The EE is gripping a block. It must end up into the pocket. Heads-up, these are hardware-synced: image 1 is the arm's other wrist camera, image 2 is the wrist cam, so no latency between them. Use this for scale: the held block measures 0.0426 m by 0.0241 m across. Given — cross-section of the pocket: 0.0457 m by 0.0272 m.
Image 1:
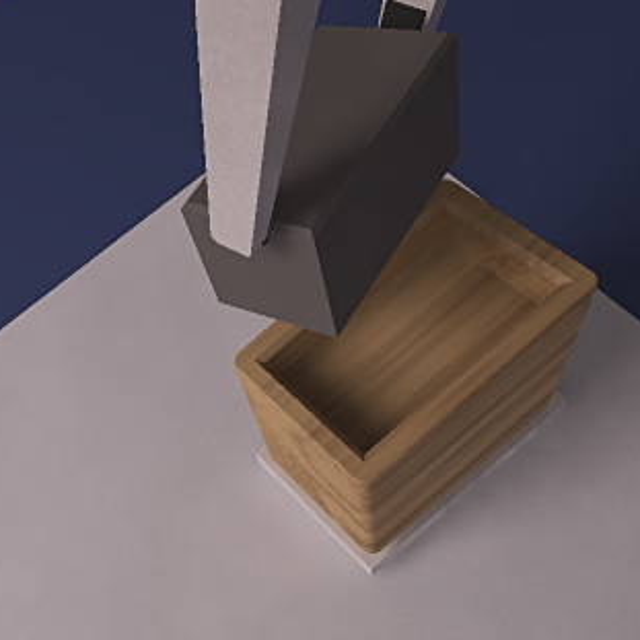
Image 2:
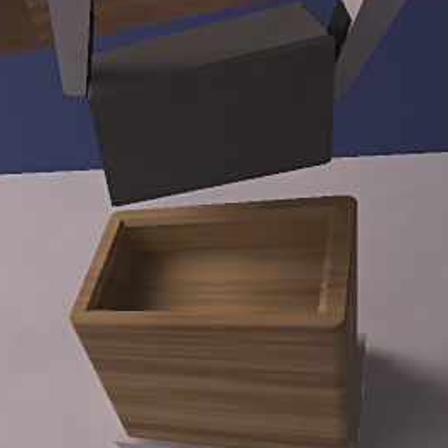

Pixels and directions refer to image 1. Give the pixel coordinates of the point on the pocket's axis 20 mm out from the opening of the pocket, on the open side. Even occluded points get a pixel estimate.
(406, 255)
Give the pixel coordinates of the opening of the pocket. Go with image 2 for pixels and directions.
(208, 259)
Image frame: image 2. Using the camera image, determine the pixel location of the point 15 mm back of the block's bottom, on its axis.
(203, 91)
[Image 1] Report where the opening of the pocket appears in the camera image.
(405, 322)
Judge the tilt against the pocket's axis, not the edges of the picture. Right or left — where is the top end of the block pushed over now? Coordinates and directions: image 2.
It is pushed over to the right.
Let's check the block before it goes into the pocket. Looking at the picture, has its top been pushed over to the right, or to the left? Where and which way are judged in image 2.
Right
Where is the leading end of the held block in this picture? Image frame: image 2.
(210, 161)
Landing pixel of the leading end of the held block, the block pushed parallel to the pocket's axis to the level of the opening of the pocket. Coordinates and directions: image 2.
(220, 209)
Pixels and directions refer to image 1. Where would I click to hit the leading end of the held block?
(338, 232)
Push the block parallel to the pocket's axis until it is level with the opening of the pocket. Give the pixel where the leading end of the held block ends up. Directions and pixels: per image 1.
(343, 275)
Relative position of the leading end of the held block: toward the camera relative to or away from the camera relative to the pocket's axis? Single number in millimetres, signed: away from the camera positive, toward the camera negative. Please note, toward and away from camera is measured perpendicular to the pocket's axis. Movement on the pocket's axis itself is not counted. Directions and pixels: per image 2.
15.4
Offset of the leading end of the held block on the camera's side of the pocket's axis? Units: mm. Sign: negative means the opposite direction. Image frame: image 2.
-15.4
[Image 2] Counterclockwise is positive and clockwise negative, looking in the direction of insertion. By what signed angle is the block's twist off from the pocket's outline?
+19°
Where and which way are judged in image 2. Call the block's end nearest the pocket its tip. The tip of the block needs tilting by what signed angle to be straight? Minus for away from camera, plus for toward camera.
-8°
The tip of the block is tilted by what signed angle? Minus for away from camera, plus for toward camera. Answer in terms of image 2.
+8°
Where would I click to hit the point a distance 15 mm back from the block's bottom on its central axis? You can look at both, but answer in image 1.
(324, 164)
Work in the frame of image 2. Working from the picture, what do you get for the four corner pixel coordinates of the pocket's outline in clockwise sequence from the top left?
(125, 222), (330, 210), (317, 307), (92, 306)
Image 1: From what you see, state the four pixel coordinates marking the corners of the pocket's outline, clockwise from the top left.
(263, 359), (443, 203), (560, 281), (364, 451)
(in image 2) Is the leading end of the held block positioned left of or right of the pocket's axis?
Right
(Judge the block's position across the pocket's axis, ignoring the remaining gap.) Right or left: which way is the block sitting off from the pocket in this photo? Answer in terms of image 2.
right
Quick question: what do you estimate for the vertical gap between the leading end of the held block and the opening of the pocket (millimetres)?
12.9
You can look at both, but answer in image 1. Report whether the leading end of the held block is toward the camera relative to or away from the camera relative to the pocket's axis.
Away
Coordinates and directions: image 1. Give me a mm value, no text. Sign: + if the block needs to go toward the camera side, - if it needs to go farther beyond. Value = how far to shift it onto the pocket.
11.9
